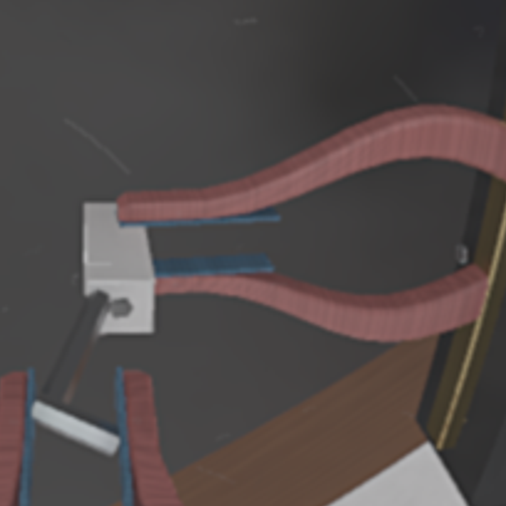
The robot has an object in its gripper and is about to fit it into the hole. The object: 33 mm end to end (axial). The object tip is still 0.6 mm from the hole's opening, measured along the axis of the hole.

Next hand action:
Swing the object's rear end 16 degrees right, pivoting on its leading end. Twist it 20 degrees counterclockwise, as seen from its rear end. Move the object 3.5 mm right and 2.8 mm away from the camera. Then guide it straight in.

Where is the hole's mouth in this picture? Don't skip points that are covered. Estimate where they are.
(120, 308)

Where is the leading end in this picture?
(100, 298)

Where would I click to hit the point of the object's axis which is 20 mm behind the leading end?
(69, 366)

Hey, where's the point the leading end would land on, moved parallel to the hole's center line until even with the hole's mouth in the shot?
(100, 296)

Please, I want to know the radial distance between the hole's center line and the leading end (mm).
4.4
